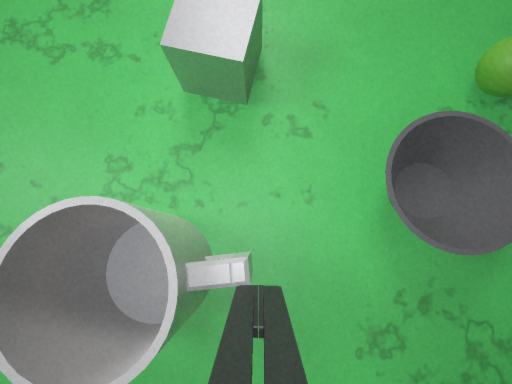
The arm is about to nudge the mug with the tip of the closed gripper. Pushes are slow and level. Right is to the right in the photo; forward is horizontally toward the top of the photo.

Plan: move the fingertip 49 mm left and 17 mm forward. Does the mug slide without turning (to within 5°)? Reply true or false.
false

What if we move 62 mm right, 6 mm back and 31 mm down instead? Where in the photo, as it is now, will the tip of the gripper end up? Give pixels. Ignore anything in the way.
(374, 290)

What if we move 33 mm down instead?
(258, 278)
